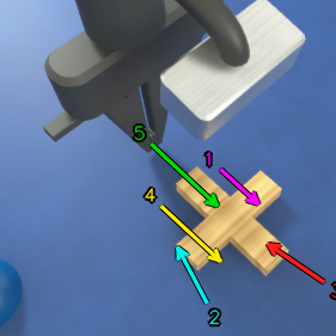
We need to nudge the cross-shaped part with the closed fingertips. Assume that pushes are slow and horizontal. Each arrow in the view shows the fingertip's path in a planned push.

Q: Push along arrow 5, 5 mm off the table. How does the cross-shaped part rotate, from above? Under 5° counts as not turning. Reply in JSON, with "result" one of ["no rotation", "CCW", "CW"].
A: {"result": "no rotation"}
